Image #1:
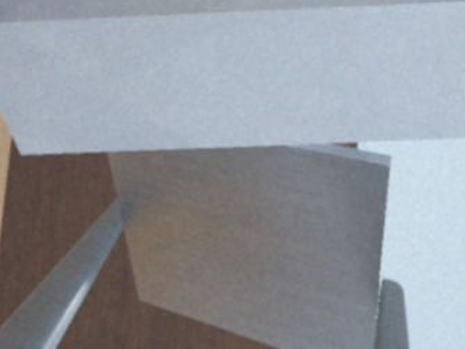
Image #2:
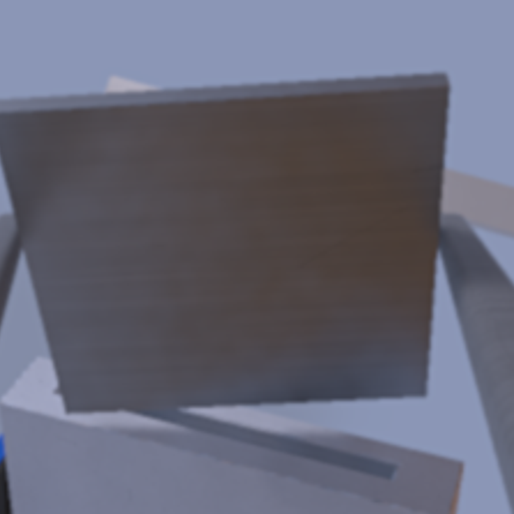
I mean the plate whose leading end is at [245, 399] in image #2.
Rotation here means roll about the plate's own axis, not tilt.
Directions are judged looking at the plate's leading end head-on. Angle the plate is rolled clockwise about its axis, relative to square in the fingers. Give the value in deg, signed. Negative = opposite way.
0.3
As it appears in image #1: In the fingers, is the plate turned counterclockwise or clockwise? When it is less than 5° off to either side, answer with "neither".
neither
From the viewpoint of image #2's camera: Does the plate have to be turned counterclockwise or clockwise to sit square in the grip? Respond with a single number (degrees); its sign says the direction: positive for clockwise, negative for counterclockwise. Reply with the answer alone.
0.3
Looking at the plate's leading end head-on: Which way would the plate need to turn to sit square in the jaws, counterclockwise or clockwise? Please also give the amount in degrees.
Counterclockwise, 0.3°
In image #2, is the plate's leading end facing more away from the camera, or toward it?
Away
